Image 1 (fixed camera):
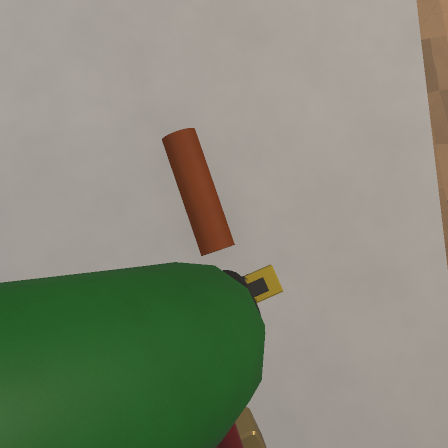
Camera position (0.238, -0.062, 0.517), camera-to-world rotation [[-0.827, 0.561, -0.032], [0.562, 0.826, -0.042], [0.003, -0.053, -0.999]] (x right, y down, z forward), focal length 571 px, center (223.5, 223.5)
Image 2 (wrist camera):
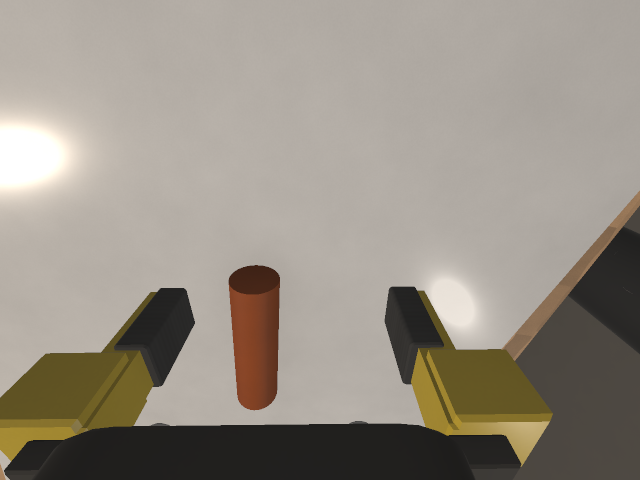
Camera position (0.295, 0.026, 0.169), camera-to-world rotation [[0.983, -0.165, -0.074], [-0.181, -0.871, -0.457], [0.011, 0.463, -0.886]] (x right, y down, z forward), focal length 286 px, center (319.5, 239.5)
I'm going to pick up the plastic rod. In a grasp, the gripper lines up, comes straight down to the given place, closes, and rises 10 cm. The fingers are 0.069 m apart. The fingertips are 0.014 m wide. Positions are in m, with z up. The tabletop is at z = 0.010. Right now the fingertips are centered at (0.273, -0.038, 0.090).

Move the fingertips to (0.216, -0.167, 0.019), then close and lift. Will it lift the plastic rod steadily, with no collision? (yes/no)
yes

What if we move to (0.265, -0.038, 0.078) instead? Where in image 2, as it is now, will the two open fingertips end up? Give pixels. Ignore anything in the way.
(185, 289) and (361, 288)

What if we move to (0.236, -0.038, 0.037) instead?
(164, 249) and (294, 248)

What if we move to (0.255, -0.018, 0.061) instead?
(158, 229) and (324, 228)

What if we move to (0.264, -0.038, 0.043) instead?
(212, 246) and (349, 245)

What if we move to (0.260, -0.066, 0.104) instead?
(172, 397) and (366, 395)

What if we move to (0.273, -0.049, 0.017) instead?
(245, 239) and (361, 238)

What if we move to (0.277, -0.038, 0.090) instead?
(204, 304) and (400, 302)

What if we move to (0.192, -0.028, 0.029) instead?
(86, 239) and (213, 239)
